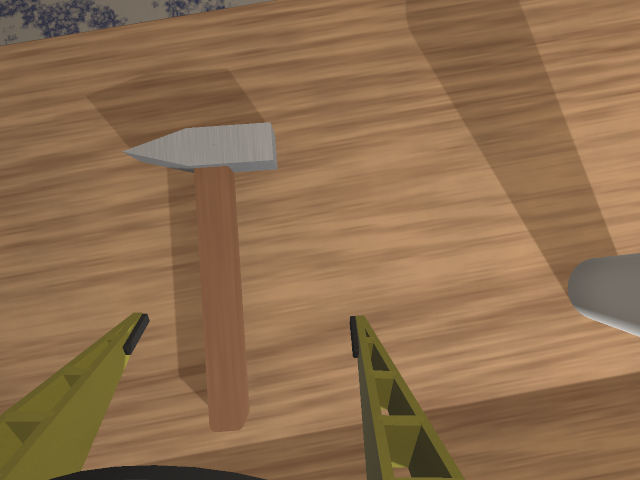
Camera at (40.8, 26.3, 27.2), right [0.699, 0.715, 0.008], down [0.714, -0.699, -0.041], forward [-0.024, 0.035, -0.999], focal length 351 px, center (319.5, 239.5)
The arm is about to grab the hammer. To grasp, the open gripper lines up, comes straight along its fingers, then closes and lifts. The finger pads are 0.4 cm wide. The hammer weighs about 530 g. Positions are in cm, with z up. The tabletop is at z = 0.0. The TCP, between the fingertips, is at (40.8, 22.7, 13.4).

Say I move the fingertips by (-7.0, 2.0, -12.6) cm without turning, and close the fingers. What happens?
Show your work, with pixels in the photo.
Open fingertips: (184, 201) and (288, 203)
Their height above the table: 0.8 cm
Way in: clear.
The fingers overlap it by 1.6 cm from their tips.
Width at the pads: 2.7 cm
Once gripped, the pads press on it about 15° from head-on.
Weight: about 530 g
Center of mass: (217, 166)
That's more twist than the pads can resist.
Answer: It swings in the fingers, since they grip too far from its center of mass.

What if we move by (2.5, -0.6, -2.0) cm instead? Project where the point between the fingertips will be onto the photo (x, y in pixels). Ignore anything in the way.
(287, 360)

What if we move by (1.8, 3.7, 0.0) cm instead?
(350, 285)
